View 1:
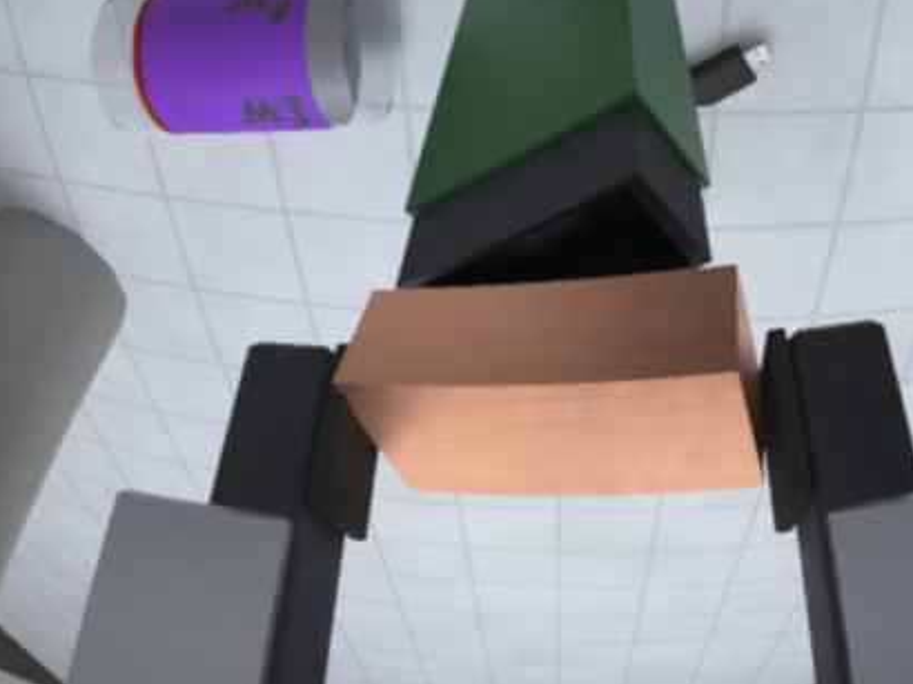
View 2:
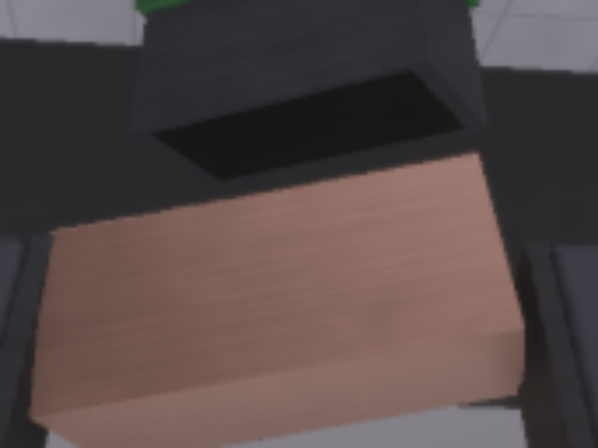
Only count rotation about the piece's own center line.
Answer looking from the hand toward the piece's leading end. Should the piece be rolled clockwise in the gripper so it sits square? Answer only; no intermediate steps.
Yes
